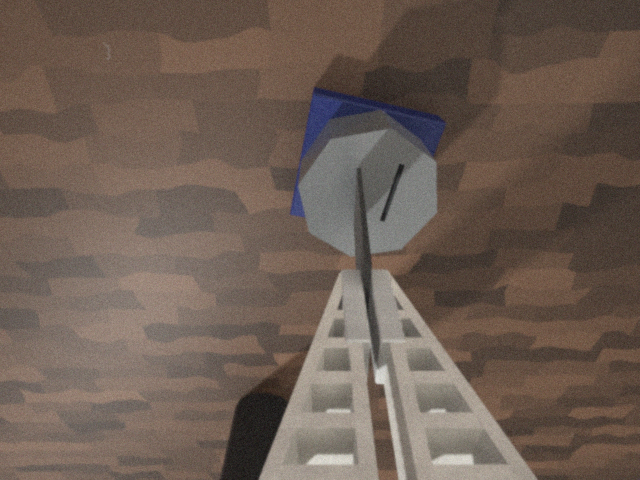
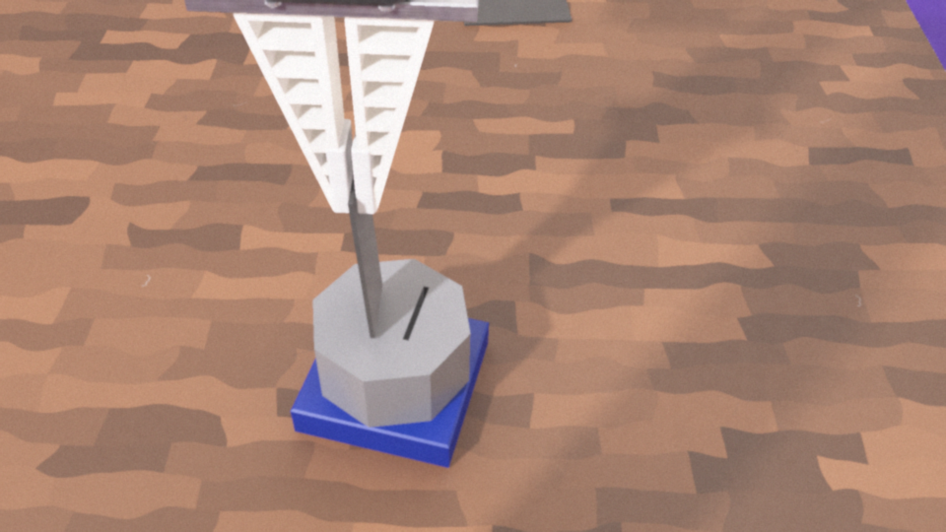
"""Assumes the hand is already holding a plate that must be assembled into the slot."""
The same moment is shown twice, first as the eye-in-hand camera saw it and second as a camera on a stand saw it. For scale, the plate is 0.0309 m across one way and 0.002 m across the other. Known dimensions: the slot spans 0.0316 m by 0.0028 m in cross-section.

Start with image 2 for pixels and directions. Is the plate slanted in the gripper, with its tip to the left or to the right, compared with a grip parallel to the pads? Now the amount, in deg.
3° right
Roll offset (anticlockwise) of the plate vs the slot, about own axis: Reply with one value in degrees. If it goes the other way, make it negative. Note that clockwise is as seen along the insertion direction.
12
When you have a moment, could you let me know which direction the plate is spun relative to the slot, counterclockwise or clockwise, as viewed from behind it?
Counterclockwise
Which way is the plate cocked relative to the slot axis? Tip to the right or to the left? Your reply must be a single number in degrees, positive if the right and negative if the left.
2
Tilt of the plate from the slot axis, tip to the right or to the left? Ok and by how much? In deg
2° right
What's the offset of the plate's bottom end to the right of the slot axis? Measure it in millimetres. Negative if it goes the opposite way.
-17.1
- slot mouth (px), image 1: (391, 194)
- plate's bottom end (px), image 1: (357, 197)
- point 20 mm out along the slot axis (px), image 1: (398, 213)
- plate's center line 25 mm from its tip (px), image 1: (359, 222)
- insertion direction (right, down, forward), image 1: [0.00, -0.54, 0.84]
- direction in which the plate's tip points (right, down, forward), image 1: [0.04, -0.54, 0.84]
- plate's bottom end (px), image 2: (376, 310)
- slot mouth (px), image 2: (416, 312)
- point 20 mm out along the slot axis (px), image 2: (414, 282)
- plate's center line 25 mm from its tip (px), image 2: (370, 271)
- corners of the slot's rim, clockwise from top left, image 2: (423, 286), (429, 287), (408, 340), (402, 339)
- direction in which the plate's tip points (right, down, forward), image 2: [0.03, 0.69, 0.72]
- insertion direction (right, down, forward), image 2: [-0.02, 0.68, 0.73]
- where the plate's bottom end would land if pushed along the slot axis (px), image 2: (376, 313)
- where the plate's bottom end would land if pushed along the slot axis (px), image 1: (356, 196)
